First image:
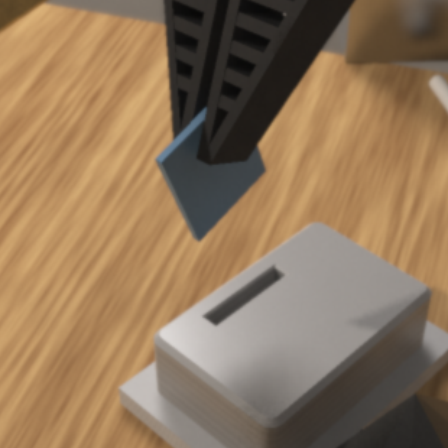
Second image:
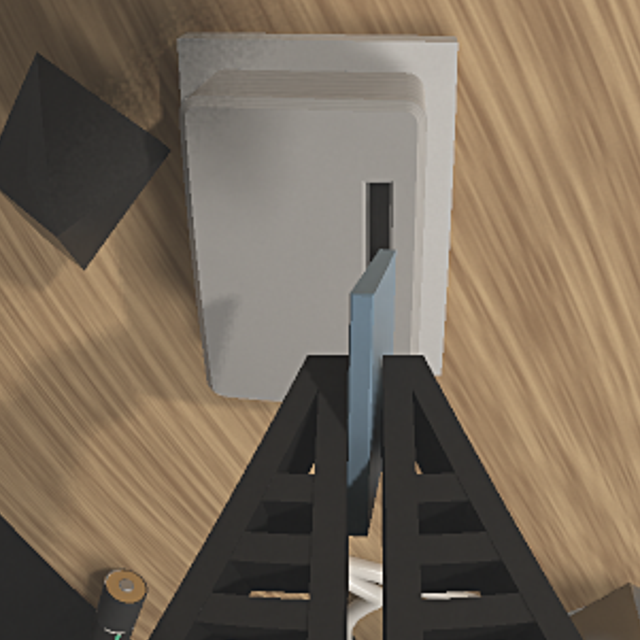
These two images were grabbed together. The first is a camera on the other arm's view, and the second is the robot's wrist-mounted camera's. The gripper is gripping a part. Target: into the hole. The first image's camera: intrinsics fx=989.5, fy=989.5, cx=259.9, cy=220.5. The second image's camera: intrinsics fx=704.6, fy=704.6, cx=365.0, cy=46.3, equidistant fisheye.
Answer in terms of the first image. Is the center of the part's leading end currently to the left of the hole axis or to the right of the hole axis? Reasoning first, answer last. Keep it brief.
Leading end at [230, 204], hole at [246, 294]
Gap along the axis ≈ 30.2 mm
Pushed straight in, it lands at [230, 296]
Its miss has a component of 16.4 px to the left
Scale that way ≈ 3.91 px/mm
Offset = 16.4 / 3.91 = 4.2 mm
Final answer: Left
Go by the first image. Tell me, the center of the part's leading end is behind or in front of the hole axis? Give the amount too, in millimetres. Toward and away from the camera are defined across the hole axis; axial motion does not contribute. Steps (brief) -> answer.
The first image: leading end at [230, 204], hole at [246, 294]
The second image: leading end at [385, 338], hole at [377, 252]
Let g be the gap along the axis, d the offset away from the first image's camera, and s the offset to the right in the first image
s ≈ -4.2 mm
In the first image it looks 21.0 mm out along the axis: 0.71 g + 0.7 d + 0.01 s = 21.0
In the second image it looks 2.2 mm across the axis (right is positive): 0.75 d - 0.67 s = 2.2
Solving: g = 30.4 mm, d = -0.8 mm
Final answer: In front, 0.8 mm
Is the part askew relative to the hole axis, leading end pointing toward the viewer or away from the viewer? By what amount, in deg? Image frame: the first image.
Away, 17°
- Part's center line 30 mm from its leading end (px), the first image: [199, 127]
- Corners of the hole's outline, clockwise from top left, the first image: [205, 316], [275, 266], [286, 273], [216, 324]
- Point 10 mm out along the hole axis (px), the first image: [247, 265]
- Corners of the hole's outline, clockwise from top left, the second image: [365, 183], [389, 184], [387, 315], [365, 314]
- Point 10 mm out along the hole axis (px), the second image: [374, 282]
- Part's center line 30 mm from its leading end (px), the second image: [361, 416]
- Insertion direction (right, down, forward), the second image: [0.06, -0.20, 0.98]
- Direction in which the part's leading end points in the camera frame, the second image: [0.10, 0.16, 0.98]
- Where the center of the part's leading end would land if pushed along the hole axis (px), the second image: [392, 235]
